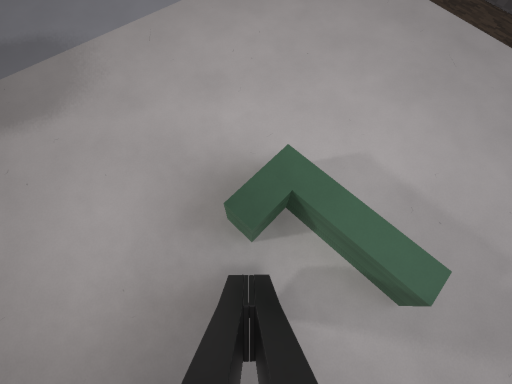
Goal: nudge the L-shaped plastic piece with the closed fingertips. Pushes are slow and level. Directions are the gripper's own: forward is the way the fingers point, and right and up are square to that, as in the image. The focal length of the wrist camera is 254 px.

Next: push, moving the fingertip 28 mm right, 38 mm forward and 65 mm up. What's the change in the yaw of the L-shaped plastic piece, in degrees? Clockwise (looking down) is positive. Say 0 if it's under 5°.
51

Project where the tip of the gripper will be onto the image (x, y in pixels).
[296, 159]
